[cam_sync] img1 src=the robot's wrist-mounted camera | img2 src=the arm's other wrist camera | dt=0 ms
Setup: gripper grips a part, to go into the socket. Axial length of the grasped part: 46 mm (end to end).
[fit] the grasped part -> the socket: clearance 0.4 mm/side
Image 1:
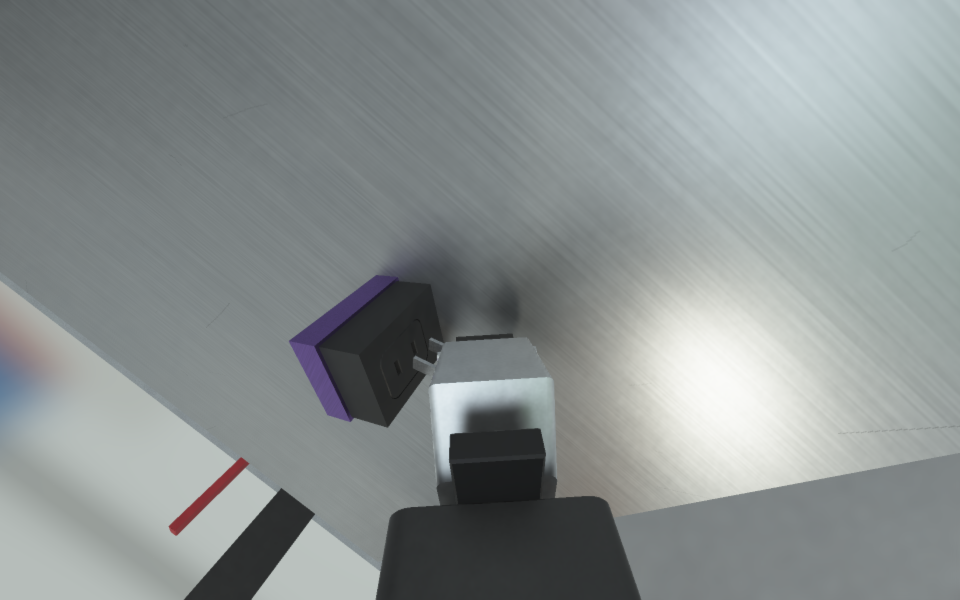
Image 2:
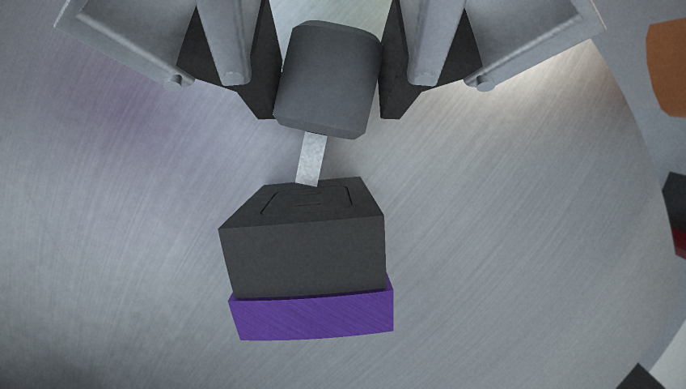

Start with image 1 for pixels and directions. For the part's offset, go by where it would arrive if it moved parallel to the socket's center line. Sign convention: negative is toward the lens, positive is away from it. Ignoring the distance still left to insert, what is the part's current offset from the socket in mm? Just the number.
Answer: 3.3
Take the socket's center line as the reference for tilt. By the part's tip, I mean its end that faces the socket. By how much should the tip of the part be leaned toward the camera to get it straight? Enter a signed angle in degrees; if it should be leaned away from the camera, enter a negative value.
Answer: -11°
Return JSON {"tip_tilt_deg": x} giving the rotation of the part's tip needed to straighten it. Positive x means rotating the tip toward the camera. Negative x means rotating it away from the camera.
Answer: {"tip_tilt_deg": -11}
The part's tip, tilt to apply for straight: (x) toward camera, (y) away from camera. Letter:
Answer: y
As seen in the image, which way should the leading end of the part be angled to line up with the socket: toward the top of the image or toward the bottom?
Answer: bottom
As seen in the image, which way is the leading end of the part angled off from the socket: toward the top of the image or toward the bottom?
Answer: top
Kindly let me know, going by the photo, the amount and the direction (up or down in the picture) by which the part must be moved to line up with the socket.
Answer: Down, 3.5 mm
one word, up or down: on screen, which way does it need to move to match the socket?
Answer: down
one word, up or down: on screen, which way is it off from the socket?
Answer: up
